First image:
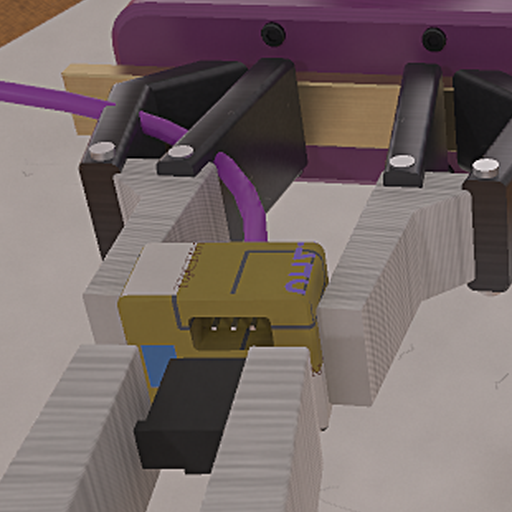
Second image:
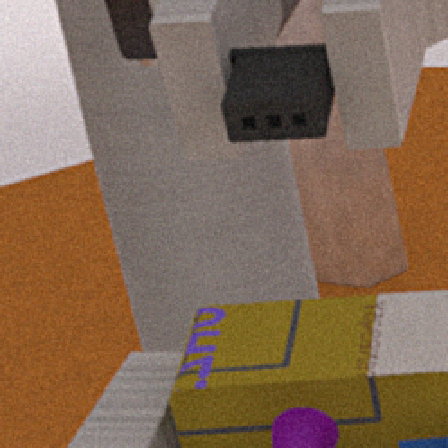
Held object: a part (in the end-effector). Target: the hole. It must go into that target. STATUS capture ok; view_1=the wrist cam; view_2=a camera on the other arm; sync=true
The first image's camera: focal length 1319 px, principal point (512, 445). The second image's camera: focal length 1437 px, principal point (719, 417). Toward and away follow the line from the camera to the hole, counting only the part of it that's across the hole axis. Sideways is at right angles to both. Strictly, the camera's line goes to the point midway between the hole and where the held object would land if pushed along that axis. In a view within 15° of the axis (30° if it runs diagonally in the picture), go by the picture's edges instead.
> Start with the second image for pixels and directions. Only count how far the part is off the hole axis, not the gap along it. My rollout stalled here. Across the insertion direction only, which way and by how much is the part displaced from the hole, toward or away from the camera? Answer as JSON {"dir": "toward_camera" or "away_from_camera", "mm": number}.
{"dir": "toward_camera", "mm": 10.9}
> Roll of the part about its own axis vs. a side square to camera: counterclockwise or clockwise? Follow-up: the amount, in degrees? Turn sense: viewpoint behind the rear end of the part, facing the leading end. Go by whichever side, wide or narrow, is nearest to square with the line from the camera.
Clockwise, 23°
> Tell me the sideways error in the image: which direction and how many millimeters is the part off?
Left, 10.6 mm
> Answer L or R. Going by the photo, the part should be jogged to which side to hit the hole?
R
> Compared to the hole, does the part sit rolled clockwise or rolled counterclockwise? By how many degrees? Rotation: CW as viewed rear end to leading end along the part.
0°
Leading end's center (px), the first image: (218, 373)
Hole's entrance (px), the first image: (231, 334)
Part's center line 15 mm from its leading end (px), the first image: (194, 446)
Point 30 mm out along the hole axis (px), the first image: (189, 458)
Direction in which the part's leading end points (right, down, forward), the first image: [0.02, -0.63, 0.78]
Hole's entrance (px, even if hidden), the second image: (320, 345)
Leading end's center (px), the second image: (273, 121)
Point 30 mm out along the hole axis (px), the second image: (343, 213)
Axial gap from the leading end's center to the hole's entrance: 29.4 mm
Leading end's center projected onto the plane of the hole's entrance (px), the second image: (240, 244)
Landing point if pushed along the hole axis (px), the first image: (257, 255)
